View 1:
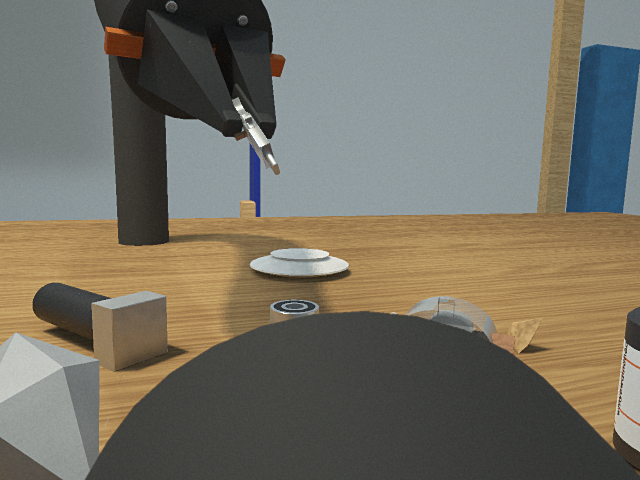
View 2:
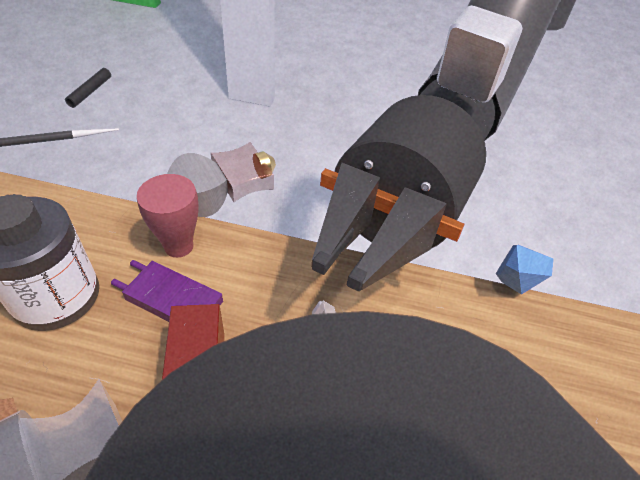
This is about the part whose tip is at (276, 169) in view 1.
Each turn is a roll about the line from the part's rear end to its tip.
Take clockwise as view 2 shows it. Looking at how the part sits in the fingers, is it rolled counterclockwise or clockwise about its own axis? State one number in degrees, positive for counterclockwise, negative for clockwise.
-31
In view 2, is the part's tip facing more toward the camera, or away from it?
away
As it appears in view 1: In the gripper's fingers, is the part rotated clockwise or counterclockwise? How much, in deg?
31° counterclockwise
